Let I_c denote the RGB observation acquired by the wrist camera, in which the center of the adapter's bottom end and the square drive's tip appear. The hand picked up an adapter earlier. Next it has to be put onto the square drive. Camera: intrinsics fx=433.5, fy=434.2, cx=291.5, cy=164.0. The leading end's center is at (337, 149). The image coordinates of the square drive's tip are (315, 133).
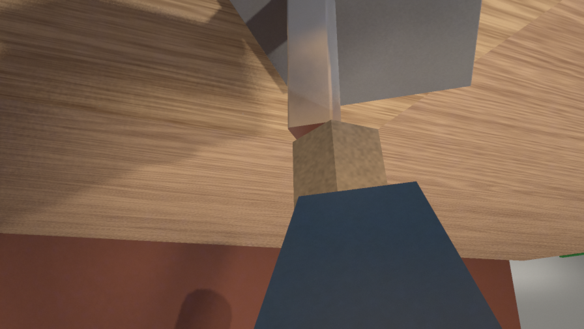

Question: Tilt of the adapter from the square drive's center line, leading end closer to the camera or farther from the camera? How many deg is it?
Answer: Farther, 16°

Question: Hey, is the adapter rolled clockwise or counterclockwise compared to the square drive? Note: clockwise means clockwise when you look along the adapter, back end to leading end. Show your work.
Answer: Across its leading end, its midline runs from (297, 155) to (379, 143)
Matched to the square drive, that would run from (298, 157) to (378, 140)
So it's rolled about 6° clockwise
Final answer: Clockwise
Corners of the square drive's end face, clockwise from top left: (286, 127), (332, 121), (342, 139), (300, 144)
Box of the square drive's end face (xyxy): [286, 121, 342, 144]
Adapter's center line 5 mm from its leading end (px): (339, 169)
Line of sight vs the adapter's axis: 53°
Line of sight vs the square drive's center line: 67°
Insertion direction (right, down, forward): [-0.01, -0.94, 0.33]
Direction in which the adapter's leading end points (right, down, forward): [-0.02, -0.81, 0.58]
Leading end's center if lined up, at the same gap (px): (316, 151)
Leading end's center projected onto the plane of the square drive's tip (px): (336, 130)
